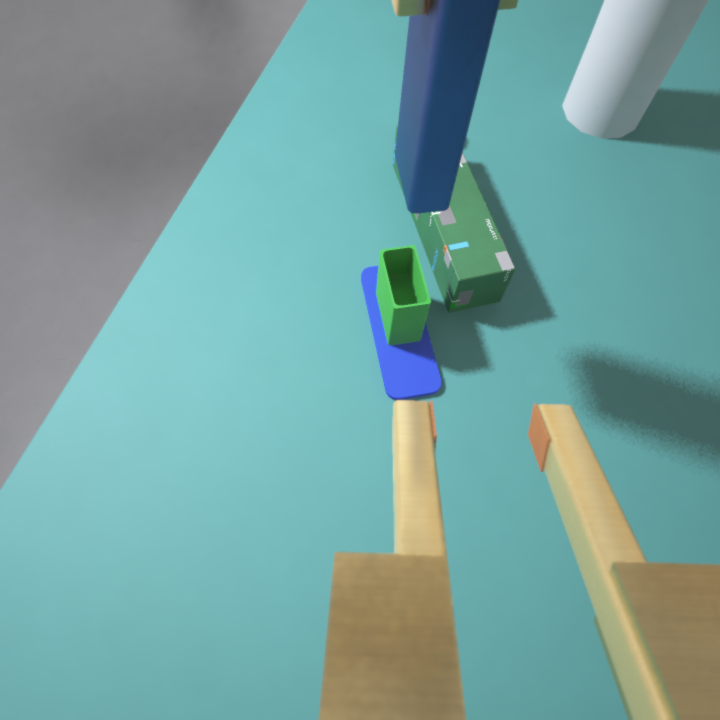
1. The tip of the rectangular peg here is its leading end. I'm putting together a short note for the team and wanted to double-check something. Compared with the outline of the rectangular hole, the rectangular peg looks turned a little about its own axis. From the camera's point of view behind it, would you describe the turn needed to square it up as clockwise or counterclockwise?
Counterclockwise
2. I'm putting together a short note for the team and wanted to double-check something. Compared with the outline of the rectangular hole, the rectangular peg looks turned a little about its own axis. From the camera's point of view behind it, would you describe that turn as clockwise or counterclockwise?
Clockwise
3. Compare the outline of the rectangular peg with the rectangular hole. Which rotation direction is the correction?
Counterclockwise
